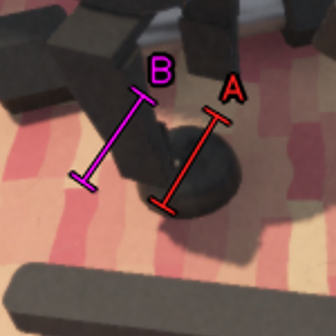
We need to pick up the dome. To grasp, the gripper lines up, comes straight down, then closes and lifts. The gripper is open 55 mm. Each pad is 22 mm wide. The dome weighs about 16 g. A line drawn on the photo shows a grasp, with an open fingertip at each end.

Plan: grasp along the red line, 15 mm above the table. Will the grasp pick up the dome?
No
